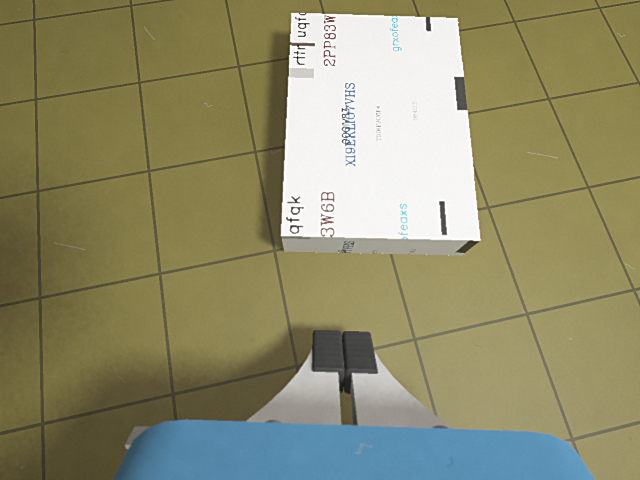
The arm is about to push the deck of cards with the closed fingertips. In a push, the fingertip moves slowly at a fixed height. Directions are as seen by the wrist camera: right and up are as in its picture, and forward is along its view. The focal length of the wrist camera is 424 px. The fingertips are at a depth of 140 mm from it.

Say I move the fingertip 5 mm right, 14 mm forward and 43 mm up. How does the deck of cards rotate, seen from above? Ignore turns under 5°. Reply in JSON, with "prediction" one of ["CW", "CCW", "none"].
{"prediction": "none"}

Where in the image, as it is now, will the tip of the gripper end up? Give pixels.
[353, 213]
